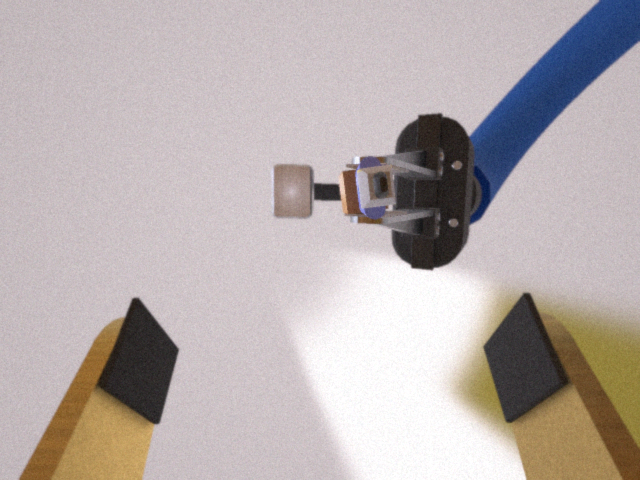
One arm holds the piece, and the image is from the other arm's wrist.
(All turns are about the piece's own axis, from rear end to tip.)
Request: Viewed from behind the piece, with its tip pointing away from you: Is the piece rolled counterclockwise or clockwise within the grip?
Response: clockwise
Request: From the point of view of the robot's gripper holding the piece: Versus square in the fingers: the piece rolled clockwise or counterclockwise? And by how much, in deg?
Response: clockwise, 8°
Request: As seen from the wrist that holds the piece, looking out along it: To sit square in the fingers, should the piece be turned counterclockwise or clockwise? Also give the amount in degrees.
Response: counterclockwise, 8°
